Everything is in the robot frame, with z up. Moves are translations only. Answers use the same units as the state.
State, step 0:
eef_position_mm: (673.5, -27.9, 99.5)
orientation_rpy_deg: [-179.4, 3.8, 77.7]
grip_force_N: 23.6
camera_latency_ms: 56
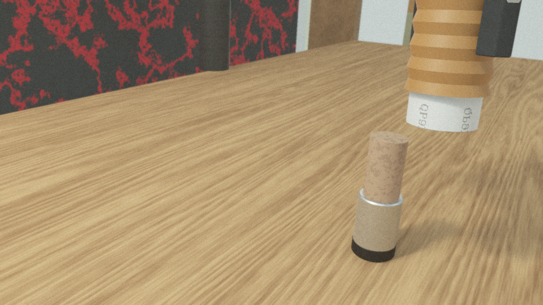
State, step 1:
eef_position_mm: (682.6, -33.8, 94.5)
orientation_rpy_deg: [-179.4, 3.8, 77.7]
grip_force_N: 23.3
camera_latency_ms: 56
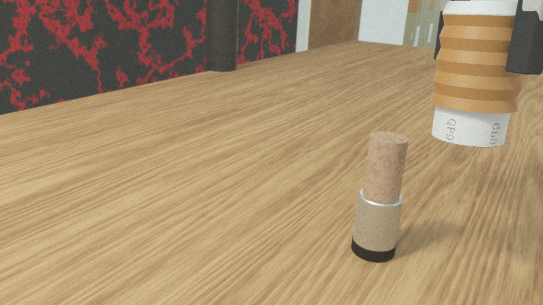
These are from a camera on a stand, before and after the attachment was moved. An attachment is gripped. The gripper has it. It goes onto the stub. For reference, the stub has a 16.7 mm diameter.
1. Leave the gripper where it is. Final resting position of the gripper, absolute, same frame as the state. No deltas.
(682.6, -33.8, 94.5)
